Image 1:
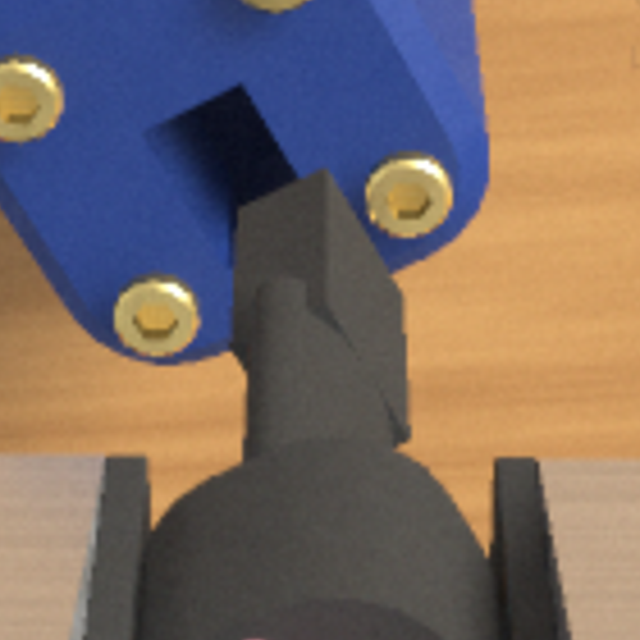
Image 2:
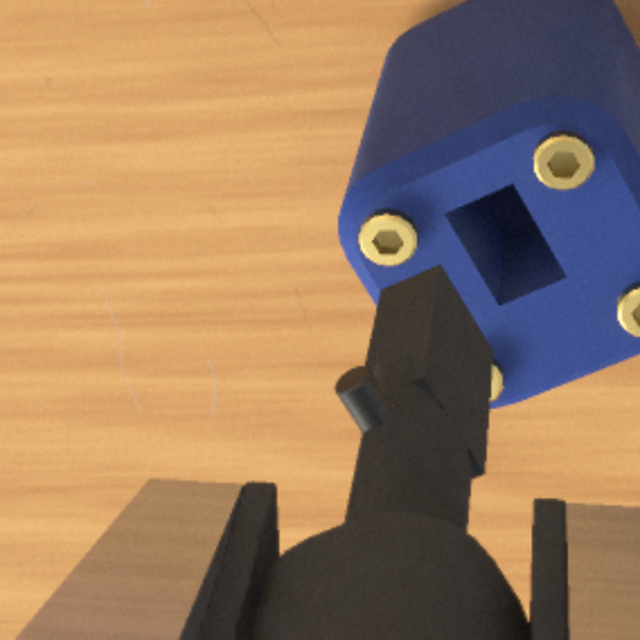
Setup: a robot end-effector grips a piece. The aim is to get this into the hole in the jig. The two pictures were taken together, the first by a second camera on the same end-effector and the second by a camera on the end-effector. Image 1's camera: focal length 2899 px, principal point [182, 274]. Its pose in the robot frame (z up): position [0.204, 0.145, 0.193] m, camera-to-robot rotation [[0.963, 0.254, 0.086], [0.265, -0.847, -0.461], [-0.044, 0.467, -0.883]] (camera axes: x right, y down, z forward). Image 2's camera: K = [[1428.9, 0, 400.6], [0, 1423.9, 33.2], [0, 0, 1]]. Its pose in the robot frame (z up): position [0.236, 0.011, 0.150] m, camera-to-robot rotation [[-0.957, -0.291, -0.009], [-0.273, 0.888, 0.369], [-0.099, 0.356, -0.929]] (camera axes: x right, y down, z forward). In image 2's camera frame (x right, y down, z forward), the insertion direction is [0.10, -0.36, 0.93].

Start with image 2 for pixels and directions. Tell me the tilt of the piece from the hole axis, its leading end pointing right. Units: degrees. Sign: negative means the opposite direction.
0
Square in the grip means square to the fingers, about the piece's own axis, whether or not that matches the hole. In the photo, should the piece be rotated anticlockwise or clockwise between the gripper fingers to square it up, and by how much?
It should be rotated 29° clockwise between the fingers.
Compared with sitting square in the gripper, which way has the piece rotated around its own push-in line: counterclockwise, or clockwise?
It has rotated counterclockwise, by 29 degrees.
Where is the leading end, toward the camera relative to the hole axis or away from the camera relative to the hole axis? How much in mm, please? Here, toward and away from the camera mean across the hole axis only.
1.3 mm away
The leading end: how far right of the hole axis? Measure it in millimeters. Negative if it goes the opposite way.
-5.1
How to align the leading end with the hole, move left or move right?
Right
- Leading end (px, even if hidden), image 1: [321, 249]
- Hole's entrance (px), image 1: [233, 178]
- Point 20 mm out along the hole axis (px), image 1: [223, 341]
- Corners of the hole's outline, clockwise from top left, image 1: [140, 132], [241, 82], [326, 222], [226, 270]
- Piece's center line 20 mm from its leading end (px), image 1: [320, 433]
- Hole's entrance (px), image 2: [505, 245]
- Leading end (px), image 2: [437, 317]
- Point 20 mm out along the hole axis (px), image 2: [497, 376]
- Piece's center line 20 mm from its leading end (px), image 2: [416, 474]
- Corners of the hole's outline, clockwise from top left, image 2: [444, 213], [513, 183], [567, 277], [499, 306]
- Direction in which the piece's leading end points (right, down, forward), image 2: [0.10, -0.36, 0.93]
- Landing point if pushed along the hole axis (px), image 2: [447, 252]
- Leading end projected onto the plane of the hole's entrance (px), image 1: [321, 164]
